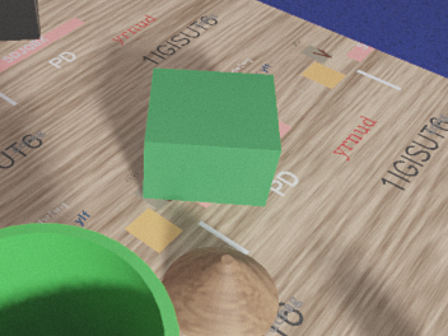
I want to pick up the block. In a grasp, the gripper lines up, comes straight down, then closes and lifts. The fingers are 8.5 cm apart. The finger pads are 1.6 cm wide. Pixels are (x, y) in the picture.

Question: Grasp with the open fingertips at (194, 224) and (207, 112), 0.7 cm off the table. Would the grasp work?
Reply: Yes
